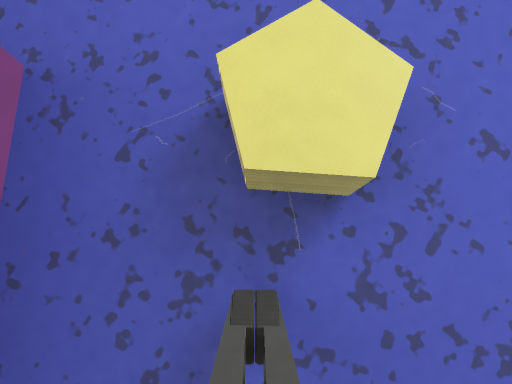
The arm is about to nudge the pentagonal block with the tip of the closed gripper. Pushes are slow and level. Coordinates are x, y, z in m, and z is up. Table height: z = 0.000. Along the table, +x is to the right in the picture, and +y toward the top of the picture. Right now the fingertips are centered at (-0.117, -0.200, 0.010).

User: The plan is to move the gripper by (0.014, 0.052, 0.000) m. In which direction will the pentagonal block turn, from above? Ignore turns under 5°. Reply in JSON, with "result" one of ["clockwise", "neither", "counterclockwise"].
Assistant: {"result": "neither"}

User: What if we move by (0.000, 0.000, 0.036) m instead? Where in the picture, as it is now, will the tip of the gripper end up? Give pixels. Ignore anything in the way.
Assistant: (254, 325)

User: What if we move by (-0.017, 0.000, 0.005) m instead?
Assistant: (203, 307)

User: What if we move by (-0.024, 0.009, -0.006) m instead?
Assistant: (191, 277)
